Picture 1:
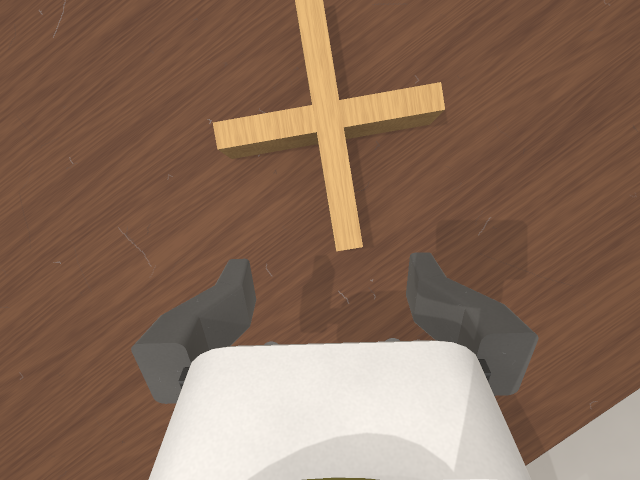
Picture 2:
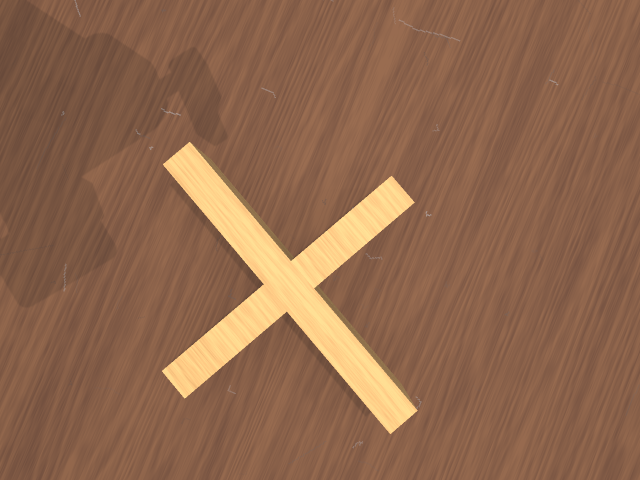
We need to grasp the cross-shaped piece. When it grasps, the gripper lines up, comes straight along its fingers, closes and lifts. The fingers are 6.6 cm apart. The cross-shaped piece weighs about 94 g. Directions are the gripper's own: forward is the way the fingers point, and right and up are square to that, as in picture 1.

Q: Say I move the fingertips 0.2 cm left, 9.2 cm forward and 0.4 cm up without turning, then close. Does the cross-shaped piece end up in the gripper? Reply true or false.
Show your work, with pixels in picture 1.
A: Open fingertips: (272, 185) and (376, 181)
Their height above the table: 2.5 cm
Way in: clear.
The fingers overlap it by 1.6 cm from their tips.
Width at the pads: 1.6 cm
Once gripped, the pads press on it head-on.
Weight: about 94 g
Center of mass: (328, 123)
The pads can hold that.
Answer: true

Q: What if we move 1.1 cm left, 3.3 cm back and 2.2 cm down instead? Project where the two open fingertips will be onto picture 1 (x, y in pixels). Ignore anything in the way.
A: (219, 380) and (391, 375)

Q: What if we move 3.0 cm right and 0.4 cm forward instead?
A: (322, 273) and (475, 267)

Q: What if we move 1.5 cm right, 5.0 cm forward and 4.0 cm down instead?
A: (301, 279) and (411, 275)

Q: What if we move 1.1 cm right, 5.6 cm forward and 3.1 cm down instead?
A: (292, 262) and (402, 258)
